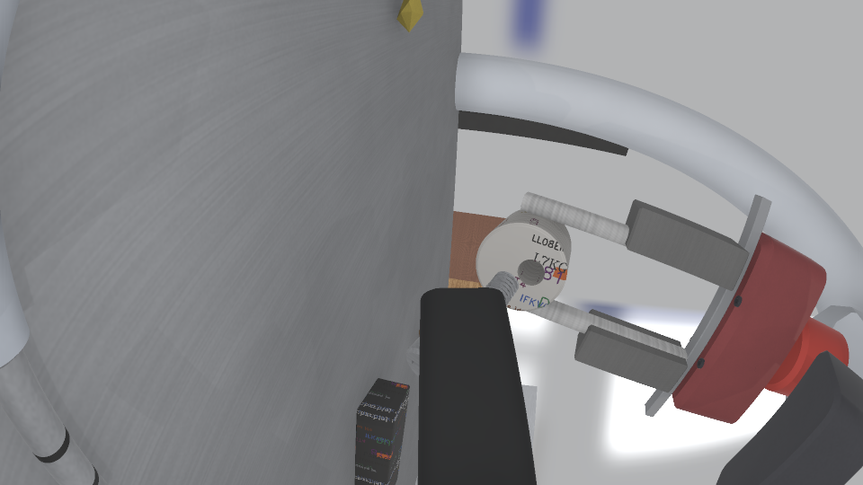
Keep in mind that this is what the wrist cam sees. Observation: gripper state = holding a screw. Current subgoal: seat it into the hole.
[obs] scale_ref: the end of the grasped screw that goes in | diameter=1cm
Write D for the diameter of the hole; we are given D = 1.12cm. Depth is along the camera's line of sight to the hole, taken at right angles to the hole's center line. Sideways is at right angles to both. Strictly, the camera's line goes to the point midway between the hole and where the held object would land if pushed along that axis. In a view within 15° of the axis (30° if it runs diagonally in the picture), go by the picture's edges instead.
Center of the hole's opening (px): (531,272)
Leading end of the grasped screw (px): (507,281)
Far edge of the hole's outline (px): (524,283)
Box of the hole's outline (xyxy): [517, 259, 544, 285]
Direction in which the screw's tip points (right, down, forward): [0.62, -0.49, 0.61]
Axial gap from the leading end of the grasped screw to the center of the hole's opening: 15.7 mm
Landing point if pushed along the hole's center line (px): (516,266)
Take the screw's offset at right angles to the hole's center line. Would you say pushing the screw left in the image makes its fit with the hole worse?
Yes
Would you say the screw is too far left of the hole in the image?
Yes
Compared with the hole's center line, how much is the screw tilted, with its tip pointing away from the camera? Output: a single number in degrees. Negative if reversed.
-20
